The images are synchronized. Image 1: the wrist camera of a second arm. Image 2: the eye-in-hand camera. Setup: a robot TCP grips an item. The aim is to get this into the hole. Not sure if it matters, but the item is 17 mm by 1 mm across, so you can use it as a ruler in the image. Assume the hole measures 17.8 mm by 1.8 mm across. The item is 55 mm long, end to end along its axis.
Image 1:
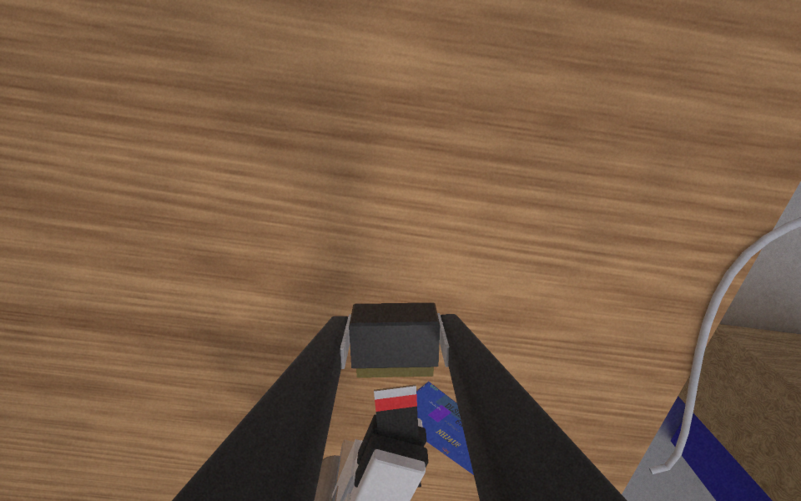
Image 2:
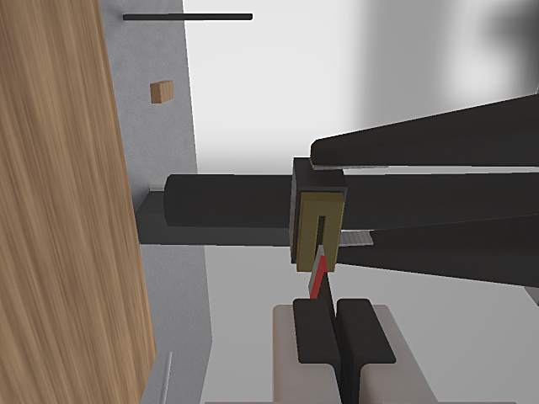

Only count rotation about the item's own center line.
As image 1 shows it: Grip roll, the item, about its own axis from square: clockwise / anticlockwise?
anticlockwise

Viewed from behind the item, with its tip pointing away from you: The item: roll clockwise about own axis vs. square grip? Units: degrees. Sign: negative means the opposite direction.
7

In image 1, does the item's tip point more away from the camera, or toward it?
toward

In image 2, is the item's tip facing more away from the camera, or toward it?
away

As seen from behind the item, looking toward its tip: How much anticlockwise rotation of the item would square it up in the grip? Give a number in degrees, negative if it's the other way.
7

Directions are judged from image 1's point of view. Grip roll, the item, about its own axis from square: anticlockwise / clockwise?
anticlockwise
